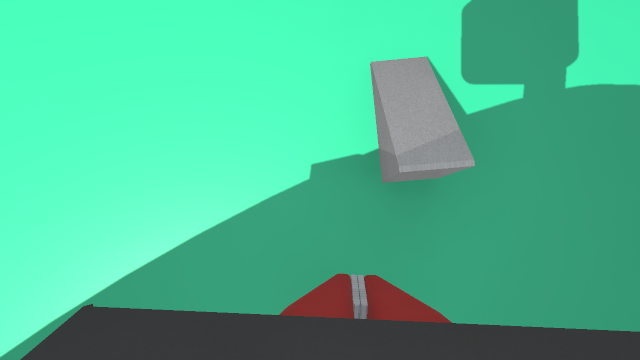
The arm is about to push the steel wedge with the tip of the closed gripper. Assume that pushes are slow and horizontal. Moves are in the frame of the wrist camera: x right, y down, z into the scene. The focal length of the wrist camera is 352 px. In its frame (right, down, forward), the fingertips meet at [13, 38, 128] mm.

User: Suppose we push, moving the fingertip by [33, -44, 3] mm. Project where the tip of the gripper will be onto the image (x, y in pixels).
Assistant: [444, 164]

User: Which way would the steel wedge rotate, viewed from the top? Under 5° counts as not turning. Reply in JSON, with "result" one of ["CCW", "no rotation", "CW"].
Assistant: {"result": "CCW"}

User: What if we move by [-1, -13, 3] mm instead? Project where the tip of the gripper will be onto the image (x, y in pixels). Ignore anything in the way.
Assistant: [352, 247]

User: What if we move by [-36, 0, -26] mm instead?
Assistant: [240, 311]

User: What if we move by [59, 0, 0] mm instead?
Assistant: [519, 284]
